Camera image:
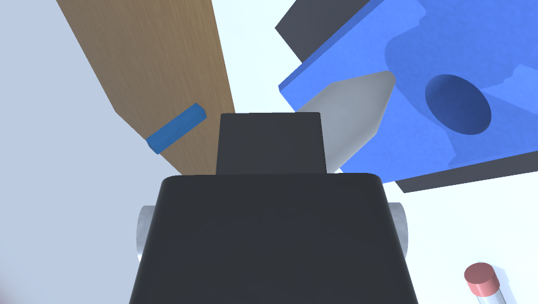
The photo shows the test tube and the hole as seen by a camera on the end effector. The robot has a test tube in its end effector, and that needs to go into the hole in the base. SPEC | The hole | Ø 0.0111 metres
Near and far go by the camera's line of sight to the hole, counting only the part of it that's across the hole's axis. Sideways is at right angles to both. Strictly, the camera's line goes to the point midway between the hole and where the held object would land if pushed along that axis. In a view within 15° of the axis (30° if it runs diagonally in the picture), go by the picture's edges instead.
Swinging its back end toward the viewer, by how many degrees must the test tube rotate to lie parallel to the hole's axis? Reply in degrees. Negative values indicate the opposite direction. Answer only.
0
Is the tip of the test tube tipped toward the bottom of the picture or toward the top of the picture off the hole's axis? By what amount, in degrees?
0°
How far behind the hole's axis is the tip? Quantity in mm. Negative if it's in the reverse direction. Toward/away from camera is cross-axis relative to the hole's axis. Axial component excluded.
+5
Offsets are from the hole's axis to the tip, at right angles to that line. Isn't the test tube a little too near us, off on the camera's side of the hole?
No
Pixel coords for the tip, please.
(389, 77)
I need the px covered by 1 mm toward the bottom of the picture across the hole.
6.7
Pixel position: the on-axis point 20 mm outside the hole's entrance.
(372, 188)
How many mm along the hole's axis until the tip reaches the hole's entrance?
2 mm
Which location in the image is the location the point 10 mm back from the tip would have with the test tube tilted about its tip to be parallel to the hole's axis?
(348, 112)
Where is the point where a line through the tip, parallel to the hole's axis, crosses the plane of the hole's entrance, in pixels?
(395, 71)
